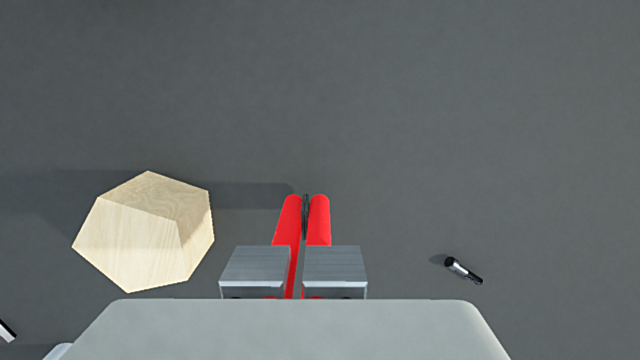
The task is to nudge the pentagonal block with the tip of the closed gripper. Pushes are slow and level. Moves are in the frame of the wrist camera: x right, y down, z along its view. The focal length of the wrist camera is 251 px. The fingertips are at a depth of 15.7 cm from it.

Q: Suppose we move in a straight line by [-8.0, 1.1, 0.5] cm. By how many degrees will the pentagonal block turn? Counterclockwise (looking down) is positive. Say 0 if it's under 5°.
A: 0

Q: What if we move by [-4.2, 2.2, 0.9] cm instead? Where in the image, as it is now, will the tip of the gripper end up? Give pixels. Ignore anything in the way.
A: [243, 239]
